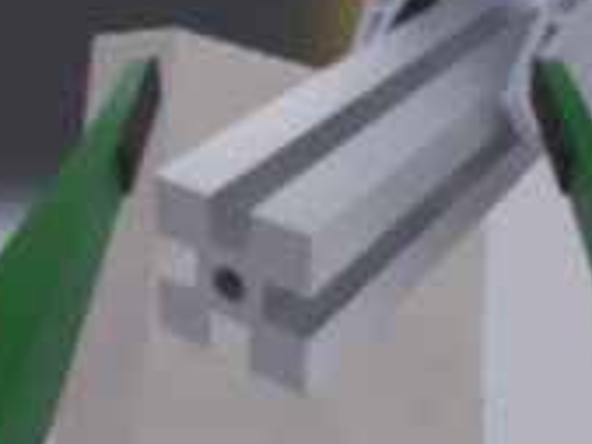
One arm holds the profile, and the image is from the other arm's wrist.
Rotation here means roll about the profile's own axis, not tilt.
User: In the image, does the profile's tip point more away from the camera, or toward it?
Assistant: Toward

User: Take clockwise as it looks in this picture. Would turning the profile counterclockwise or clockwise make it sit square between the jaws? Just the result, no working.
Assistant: Counterclockwise

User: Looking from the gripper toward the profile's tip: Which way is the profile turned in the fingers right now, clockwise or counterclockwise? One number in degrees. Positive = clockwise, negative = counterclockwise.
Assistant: -13
